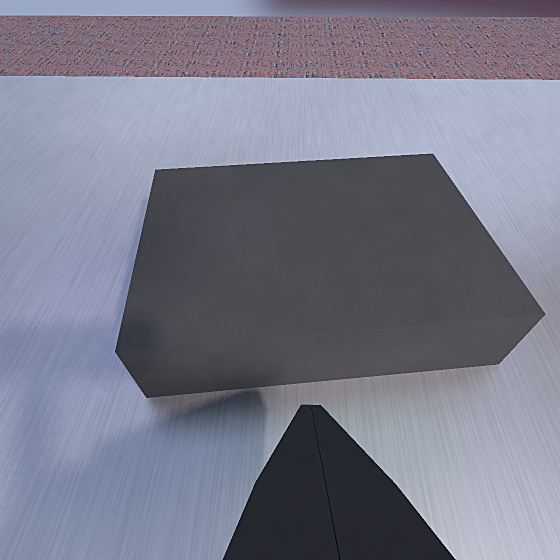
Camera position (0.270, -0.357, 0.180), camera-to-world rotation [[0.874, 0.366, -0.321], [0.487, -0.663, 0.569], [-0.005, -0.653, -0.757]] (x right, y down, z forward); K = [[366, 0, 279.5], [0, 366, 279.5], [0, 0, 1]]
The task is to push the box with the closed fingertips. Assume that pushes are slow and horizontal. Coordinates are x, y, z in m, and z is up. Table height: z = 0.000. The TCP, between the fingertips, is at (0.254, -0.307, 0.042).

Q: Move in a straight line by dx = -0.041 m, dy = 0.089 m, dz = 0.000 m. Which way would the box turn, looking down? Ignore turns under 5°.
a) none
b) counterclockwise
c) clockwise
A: a

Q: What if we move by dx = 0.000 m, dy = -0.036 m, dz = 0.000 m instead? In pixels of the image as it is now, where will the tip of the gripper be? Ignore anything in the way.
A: (261, 512)
